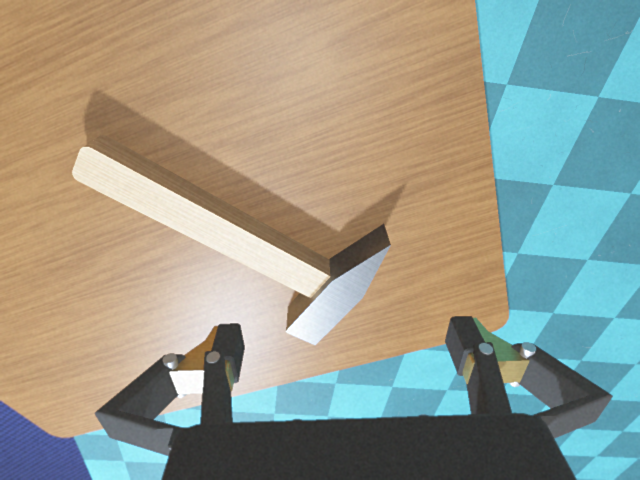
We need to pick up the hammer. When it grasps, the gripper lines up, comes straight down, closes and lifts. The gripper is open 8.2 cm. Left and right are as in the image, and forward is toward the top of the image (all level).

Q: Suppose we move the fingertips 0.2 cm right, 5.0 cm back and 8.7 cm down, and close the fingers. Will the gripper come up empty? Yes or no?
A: No

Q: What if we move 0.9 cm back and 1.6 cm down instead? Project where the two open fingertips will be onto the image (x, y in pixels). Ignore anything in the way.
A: (250, 322) and (432, 316)

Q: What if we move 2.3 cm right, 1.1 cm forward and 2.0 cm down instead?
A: (299, 281) and (489, 275)

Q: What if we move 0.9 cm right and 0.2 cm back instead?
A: (265, 339) and (467, 332)

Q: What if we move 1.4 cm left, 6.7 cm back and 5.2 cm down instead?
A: (245, 347) and (378, 342)

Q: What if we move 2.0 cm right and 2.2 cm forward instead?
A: (290, 293) and (512, 286)

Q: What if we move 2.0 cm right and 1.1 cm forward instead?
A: (292, 315) and (503, 308)

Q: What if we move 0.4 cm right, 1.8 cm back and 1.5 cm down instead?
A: (261, 337) and (437, 332)

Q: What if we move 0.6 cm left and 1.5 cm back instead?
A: (234, 360) and (427, 354)
